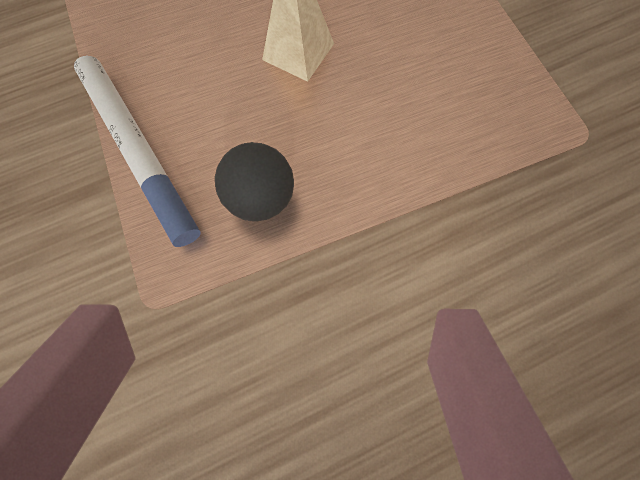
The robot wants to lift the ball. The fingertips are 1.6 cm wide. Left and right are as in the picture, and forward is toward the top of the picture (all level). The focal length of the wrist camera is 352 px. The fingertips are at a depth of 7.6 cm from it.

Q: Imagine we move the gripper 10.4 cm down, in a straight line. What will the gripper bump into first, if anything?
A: Nothing
